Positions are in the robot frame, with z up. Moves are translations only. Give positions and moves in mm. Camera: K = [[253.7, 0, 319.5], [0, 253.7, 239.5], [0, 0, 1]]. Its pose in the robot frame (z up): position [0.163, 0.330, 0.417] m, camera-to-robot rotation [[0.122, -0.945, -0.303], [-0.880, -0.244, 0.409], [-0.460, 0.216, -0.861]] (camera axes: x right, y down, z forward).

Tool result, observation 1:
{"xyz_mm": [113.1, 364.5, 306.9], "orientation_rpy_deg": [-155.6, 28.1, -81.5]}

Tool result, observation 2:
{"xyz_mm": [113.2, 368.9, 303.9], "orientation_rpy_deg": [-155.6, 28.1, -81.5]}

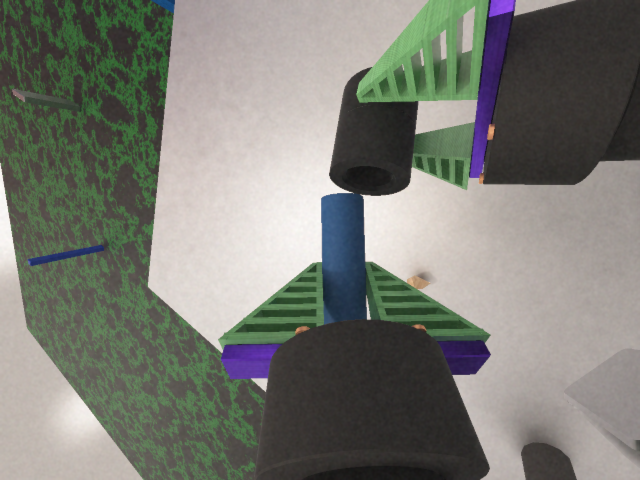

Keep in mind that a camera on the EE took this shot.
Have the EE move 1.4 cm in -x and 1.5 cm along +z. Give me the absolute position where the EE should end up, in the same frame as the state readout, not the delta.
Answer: [99.2, 368.9, 318.9]
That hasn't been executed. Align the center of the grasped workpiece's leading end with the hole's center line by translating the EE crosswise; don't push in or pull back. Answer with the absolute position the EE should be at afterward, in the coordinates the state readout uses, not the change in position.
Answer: [116.2, 356.7, 305.0]
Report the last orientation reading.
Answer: [-155.6, 28.1, -81.5]
